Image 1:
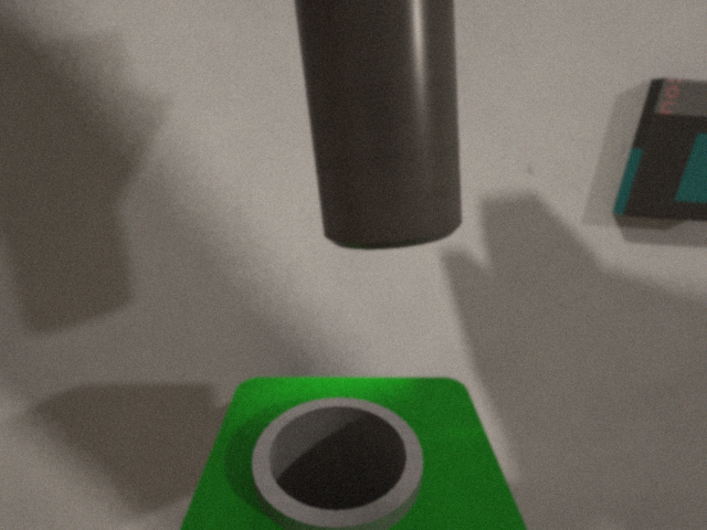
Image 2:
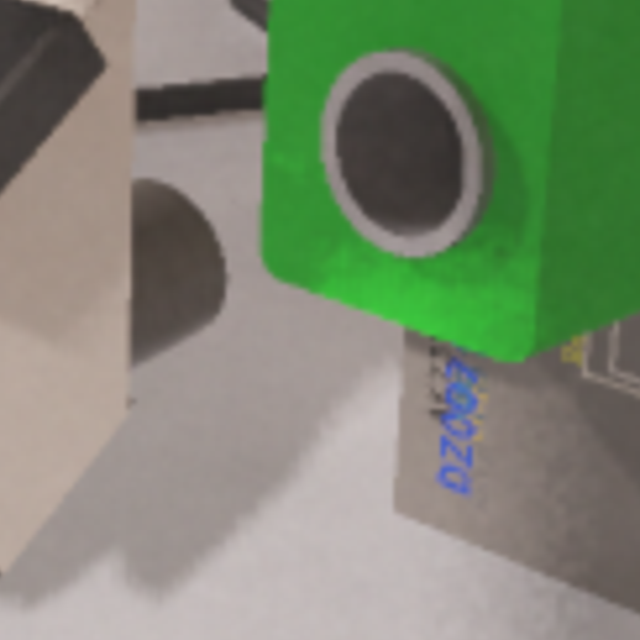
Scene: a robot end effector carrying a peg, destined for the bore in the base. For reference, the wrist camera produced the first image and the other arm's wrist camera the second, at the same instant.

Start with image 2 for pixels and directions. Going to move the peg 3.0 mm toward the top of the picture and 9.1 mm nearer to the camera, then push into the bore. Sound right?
No. Swing the peg's tail end 7.2° toward the top of the picture and 3.5° further from the camera, pivoting on its tip. Then make that move, and slide it straight in.
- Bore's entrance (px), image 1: [337, 450]
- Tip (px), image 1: [392, 235]
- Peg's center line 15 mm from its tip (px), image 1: [381, 105]
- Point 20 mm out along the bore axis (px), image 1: [336, 313]
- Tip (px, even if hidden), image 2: [167, 255]
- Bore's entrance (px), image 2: [399, 154]
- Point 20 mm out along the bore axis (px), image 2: [270, 192]
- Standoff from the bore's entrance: 27.5 mm
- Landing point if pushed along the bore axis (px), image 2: [347, 199]
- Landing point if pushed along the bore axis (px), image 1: [385, 416]
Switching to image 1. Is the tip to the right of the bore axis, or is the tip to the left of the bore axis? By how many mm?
Right, 6.5 mm
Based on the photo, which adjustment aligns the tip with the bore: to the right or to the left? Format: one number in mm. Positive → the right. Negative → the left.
-6.5
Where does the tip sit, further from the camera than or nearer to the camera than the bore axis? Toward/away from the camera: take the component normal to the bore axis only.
Further
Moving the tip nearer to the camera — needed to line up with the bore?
Yes
